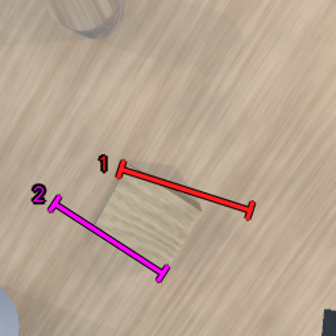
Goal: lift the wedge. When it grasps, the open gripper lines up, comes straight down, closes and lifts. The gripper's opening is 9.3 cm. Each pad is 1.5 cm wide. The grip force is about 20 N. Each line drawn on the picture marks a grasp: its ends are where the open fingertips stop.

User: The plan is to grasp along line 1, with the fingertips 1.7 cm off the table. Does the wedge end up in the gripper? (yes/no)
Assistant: no
